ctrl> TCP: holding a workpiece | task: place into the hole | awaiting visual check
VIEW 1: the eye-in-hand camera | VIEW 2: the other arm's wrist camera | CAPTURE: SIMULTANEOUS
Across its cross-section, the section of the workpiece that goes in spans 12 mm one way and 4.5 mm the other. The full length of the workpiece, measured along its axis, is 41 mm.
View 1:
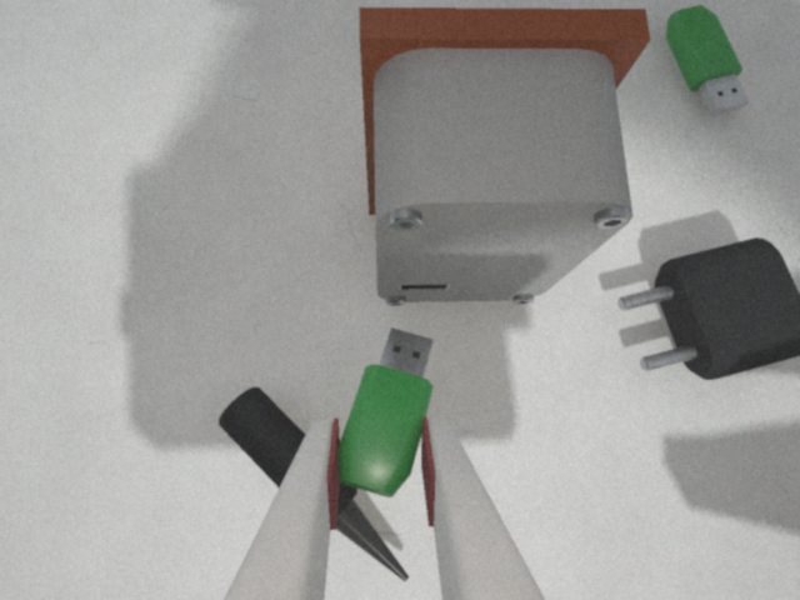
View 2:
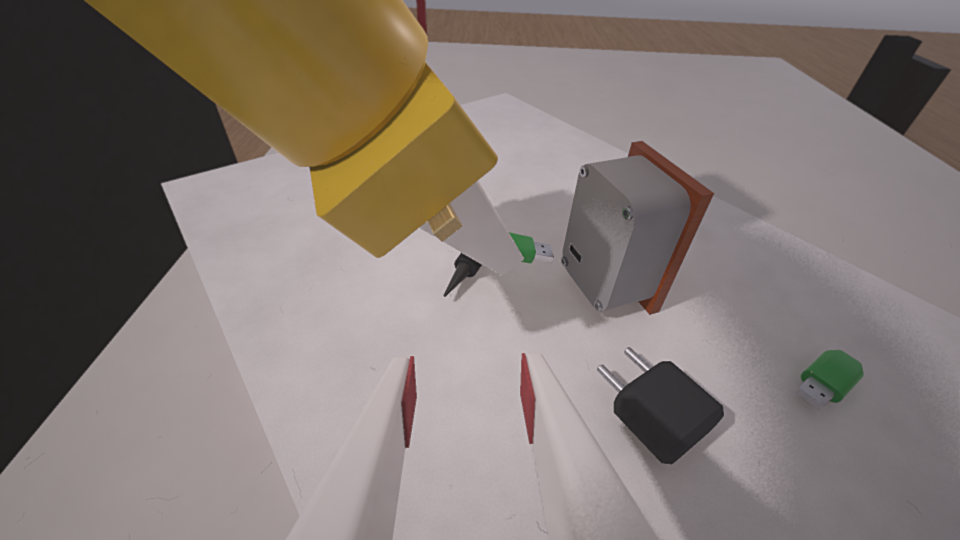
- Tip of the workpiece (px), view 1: x=411, y=336
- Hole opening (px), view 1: x=423, y=286
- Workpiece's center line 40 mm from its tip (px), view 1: x=367, y=485
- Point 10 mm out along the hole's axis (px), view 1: x=425, y=322
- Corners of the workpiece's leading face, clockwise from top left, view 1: x=390, y=326, x=434, y=339, x=431, y=345, x=389, y=333
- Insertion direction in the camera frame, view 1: [-0.02, -0.97, 0.23]
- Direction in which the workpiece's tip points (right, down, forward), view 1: [0.27, -0.84, 0.46]
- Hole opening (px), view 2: x=575, y=253
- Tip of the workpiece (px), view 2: x=551, y=254
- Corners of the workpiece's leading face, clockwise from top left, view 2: x=550, y=244, x=554, y=257, x=551, y=263, x=548, y=250
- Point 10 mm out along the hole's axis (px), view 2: x=560, y=256
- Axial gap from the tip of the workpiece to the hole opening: 14 mm
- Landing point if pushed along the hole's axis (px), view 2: x=572, y=249
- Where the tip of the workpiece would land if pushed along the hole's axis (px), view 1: x=410, y=287
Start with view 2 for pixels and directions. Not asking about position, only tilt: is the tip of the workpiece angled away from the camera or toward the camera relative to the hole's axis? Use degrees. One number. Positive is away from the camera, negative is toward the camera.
-2
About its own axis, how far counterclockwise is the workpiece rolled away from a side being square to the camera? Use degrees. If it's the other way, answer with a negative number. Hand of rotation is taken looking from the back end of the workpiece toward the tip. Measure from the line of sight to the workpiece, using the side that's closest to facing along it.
-35
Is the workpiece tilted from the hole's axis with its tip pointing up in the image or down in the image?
Down
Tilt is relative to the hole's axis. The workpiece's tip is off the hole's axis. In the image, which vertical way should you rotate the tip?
Up
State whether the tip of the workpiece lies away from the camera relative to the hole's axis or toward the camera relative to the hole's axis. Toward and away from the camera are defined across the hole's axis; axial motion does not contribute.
Away
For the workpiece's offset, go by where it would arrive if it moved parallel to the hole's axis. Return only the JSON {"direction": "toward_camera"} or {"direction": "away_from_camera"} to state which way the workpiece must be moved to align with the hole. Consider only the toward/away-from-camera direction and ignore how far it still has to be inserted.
{"direction": "toward_camera"}
